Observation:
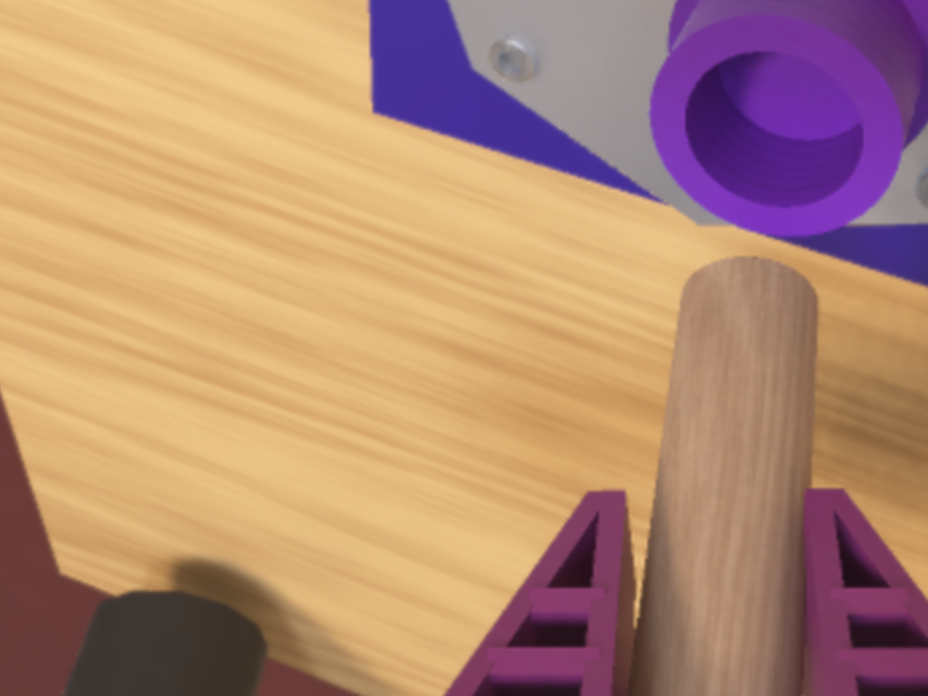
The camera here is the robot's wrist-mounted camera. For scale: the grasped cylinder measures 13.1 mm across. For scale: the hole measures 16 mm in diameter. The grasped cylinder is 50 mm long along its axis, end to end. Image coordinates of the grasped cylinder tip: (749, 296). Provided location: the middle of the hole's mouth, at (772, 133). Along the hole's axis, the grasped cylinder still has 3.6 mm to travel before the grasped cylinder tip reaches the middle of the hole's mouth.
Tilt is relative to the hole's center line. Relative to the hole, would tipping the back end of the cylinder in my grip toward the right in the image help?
No
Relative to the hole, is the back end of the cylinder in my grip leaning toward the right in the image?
Yes
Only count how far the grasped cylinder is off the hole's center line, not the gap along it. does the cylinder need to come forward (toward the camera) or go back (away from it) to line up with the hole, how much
forward, 15.8 mm
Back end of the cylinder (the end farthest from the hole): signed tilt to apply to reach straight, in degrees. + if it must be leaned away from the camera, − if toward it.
-5.3°
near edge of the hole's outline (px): (800, 58)
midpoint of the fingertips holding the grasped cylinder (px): (715, 537)
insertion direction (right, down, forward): [0.32, -0.66, 0.68]
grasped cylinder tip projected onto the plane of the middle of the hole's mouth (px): (758, 272)
